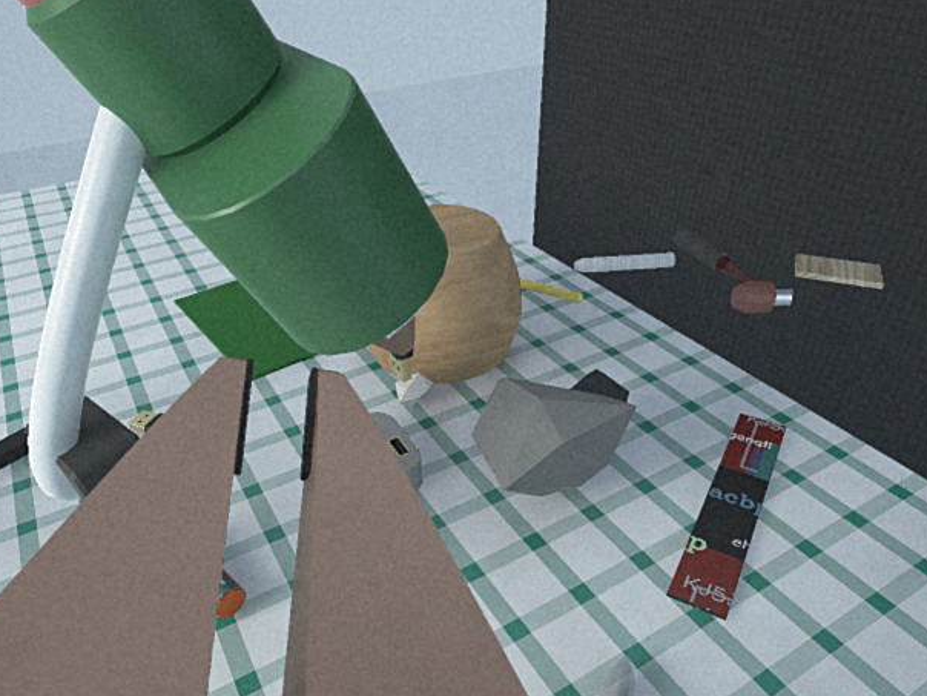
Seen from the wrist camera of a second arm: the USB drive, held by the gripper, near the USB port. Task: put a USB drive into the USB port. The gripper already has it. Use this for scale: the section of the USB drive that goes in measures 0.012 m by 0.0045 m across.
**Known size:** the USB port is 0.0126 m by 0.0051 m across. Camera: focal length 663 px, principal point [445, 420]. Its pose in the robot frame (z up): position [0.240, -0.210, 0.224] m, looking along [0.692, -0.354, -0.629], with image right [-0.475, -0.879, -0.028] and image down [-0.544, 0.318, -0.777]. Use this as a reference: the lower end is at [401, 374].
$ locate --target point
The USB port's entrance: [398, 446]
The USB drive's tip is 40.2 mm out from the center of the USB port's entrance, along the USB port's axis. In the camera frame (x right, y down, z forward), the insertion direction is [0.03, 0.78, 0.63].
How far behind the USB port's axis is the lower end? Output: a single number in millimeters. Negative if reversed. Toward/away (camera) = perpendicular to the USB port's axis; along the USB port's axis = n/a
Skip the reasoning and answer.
2

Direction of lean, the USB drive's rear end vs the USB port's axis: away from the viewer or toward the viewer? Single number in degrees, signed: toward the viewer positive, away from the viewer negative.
0

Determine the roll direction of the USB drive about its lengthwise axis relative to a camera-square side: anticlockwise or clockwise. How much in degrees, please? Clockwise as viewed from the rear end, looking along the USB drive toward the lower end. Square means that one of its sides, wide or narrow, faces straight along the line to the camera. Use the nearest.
24° anticlockwise

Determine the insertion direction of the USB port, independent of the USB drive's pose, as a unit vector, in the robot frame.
[0.00, 0.00, -1.00]

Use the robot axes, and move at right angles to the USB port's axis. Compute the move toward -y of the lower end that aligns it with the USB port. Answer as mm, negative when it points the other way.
-5

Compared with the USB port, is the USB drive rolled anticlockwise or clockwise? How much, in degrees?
2° anticlockwise

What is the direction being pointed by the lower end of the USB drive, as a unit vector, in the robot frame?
[0.00, 0.00, -1.00]

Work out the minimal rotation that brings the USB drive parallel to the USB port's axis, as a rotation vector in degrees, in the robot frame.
[0, 0, 0]

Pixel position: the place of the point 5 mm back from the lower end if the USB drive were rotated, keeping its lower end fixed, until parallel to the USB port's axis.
[400, 365]

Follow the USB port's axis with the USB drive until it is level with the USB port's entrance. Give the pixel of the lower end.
[407, 443]
